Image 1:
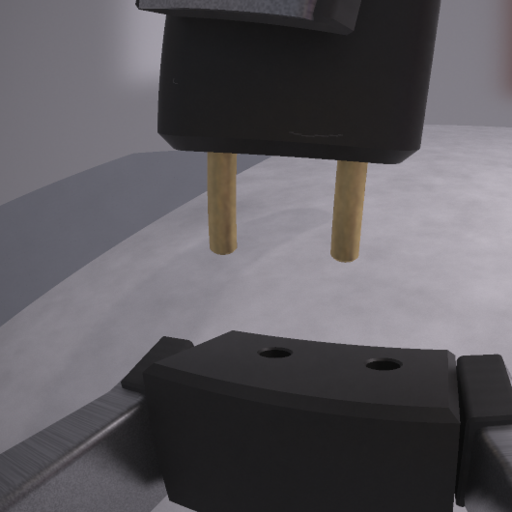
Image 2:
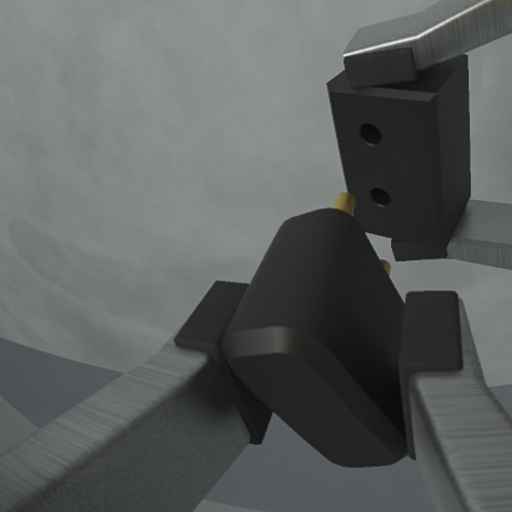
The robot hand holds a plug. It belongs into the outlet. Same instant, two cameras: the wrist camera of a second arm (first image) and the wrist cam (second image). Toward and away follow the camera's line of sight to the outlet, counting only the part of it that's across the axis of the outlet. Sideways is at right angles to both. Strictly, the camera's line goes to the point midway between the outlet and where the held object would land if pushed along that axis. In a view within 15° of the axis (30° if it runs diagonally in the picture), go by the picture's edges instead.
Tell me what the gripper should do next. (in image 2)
Swing the plug's tail end 11° left and 18° farther from the camera, pivoting on its tip. Roll it 18° clockwise, as seen from its tail end. Move the plug 7.4 mm left and 1.6 mm closer to the camera. Then push it straight in.
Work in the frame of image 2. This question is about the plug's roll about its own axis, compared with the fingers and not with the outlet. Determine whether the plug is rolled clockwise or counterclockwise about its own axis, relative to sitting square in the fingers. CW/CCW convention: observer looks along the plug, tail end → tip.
counterclockwise
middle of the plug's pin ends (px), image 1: (283, 254)
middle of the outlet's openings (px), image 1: (326, 358)
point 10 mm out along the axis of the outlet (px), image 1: (326, 300)
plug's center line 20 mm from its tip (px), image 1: (289, 121)
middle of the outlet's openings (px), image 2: (375, 167)
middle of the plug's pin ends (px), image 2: (364, 234)
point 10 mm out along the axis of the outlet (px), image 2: (356, 191)
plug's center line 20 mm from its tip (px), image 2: (349, 294)
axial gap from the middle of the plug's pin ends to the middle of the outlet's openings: 17.5 mm
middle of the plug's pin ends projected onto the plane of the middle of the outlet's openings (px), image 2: (396, 188)
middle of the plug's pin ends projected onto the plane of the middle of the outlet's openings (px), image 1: (284, 364)
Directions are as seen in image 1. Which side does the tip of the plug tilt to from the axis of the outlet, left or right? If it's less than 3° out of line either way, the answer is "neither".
neither
